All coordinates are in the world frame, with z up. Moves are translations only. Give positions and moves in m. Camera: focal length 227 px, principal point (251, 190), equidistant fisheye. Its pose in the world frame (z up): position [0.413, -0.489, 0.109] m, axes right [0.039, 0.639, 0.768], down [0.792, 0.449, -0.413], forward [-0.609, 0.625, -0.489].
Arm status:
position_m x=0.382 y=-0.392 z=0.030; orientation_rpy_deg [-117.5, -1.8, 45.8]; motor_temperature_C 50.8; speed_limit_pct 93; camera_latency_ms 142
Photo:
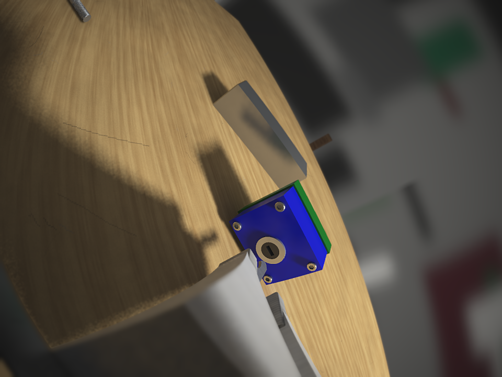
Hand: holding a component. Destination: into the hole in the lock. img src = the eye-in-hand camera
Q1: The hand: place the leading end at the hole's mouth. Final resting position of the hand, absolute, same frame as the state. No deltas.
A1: x=0.370 y=-0.382 z=0.029
